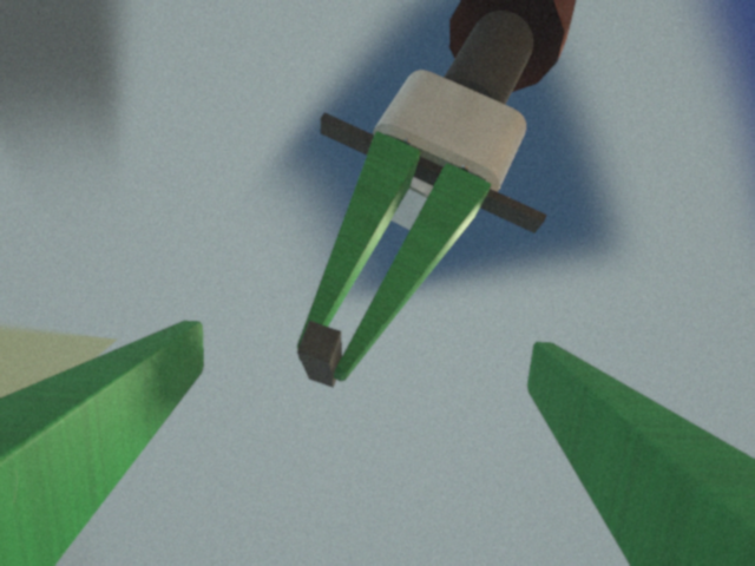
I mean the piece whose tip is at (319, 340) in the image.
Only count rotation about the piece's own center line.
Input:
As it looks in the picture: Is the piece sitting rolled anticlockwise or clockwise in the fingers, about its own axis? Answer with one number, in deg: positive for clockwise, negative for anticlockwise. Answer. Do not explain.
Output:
-8
